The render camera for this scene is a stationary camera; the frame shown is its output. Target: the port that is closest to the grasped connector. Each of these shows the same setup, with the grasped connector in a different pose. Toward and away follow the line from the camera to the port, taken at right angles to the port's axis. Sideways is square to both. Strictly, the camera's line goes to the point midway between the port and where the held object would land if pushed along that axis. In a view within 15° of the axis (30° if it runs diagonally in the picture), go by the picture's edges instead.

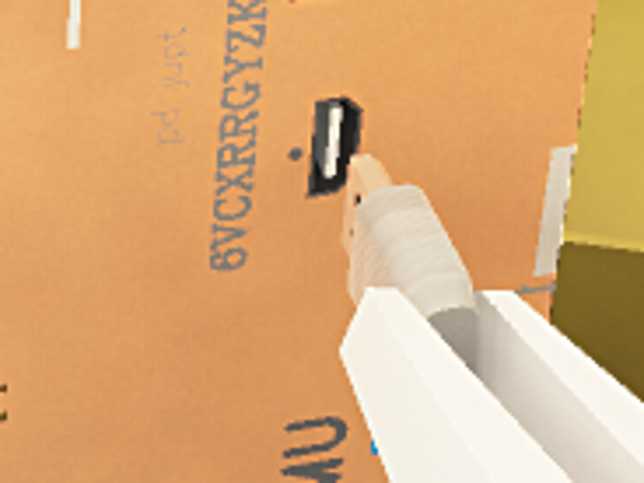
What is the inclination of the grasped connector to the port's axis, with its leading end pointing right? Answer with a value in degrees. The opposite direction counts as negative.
0
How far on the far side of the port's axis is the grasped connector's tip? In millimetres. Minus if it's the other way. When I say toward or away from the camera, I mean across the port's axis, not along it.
-0.1
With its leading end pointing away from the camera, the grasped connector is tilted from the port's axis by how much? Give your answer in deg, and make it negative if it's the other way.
0

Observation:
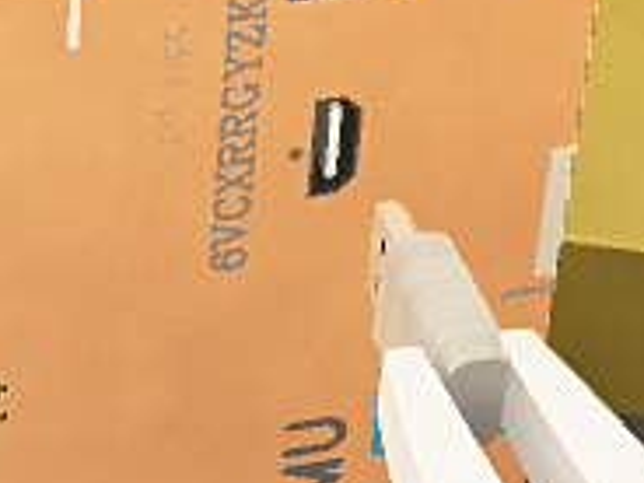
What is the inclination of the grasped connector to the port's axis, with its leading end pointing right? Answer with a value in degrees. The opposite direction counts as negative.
0
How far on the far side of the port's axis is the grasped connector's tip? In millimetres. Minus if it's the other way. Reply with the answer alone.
0.0
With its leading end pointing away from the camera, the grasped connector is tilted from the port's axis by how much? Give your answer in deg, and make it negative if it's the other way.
0
